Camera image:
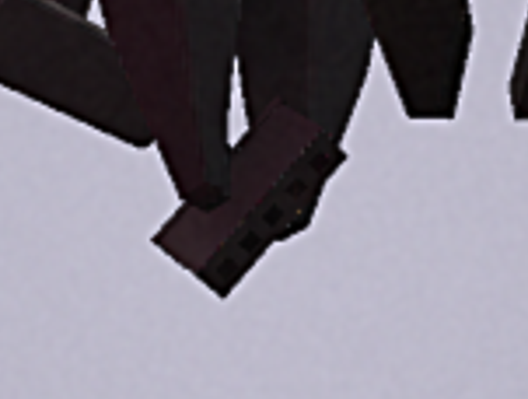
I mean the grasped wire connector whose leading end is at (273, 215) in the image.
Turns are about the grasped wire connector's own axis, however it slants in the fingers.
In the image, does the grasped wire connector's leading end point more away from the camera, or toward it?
toward
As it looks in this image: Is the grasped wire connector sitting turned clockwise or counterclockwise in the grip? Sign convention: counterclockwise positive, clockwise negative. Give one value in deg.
-16.2
